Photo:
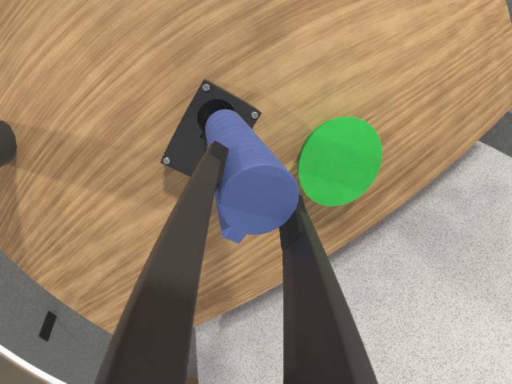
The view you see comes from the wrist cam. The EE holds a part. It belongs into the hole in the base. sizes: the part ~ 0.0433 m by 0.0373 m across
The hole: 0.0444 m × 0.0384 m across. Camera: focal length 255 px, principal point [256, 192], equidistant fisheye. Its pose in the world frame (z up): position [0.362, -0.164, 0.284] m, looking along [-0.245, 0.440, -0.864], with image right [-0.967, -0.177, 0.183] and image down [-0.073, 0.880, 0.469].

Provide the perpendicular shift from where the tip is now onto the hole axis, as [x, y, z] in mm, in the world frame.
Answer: [8.3, -6.9, 0.0]
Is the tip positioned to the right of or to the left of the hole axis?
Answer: right
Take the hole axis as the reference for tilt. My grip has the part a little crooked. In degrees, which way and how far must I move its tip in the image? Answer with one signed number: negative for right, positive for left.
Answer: -2°
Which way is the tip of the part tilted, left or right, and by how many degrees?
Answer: Left, 2 degrees
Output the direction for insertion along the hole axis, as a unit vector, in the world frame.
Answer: [0.00, 0.00, -1.00]
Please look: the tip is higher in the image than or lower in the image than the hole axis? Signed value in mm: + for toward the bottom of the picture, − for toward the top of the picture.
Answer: +8.3
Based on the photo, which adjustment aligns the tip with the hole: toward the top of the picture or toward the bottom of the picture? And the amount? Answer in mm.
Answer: up, 8.3 mm
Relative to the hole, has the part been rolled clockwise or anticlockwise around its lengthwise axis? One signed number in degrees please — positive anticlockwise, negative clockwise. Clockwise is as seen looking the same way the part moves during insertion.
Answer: -3
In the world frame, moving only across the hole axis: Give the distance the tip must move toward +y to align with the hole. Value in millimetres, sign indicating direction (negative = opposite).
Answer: -6.9
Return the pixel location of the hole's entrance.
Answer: [216, 118]
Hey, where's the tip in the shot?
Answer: [224, 128]
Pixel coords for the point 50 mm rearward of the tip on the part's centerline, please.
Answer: [232, 143]
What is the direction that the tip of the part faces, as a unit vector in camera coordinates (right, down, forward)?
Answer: [-0.22, -0.46, 0.86]
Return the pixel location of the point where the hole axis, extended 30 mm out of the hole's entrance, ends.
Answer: [218, 125]
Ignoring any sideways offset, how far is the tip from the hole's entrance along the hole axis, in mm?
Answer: Unclear when looking along the axis: about 4 to 30 mm. A side view would settle it.
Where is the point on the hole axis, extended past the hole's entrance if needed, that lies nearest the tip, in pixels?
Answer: [217, 120]
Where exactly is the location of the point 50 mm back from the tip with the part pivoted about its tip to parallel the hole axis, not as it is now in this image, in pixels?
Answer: [229, 143]
